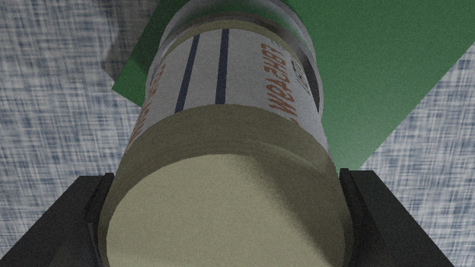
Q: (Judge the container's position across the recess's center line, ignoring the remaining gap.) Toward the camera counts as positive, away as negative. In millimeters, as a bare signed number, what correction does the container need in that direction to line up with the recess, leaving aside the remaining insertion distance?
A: -6
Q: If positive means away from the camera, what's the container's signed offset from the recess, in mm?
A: -6 mm
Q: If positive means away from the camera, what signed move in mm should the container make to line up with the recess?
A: +6 mm
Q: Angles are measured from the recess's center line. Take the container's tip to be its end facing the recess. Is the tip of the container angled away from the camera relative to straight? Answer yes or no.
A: no
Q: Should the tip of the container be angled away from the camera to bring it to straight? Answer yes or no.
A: yes
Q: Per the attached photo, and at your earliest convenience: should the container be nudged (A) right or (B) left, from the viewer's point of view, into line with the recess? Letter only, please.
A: A
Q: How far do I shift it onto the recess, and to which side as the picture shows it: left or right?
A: 1 mm to the right
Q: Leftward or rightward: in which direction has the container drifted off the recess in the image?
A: Leftward
